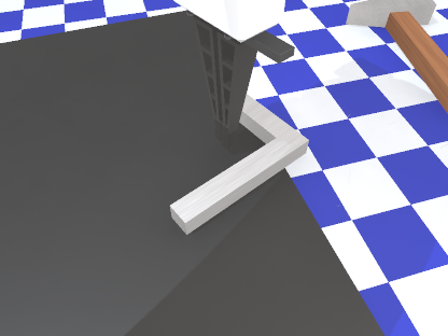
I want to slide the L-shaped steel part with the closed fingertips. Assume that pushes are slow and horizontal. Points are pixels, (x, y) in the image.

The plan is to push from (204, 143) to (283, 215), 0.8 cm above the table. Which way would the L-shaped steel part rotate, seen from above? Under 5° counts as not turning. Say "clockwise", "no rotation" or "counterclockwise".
counterclockwise
